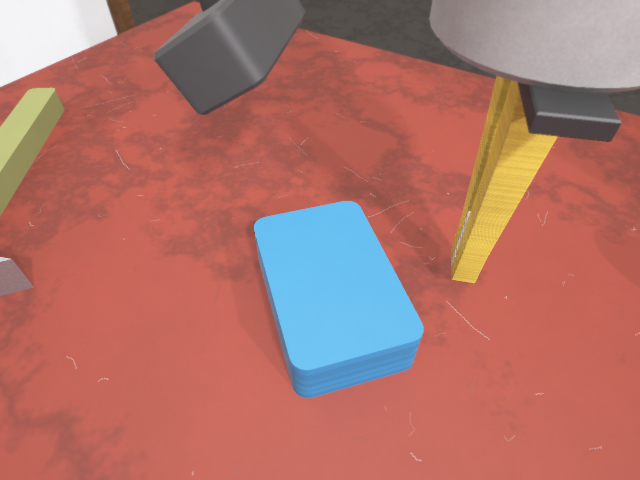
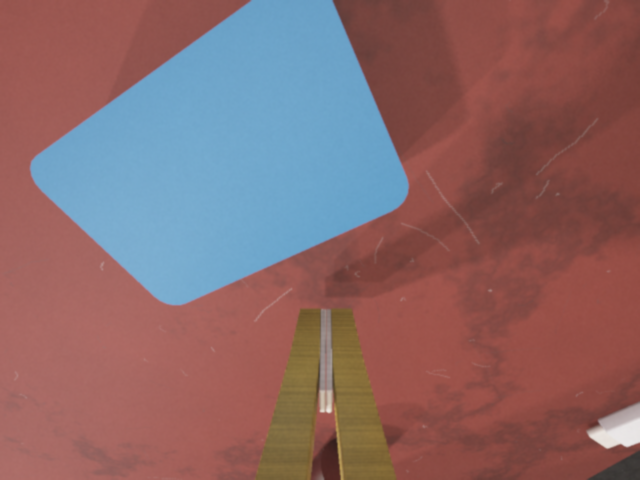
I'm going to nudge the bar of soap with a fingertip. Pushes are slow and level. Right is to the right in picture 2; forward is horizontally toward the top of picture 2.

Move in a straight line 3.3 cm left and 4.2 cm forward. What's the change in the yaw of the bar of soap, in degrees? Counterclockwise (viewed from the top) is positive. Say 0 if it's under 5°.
-22

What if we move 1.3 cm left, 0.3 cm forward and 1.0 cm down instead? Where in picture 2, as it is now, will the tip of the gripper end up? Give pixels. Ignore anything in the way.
(295, 294)

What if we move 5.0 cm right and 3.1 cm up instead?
(489, 396)

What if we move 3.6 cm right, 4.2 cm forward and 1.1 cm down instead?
(430, 210)
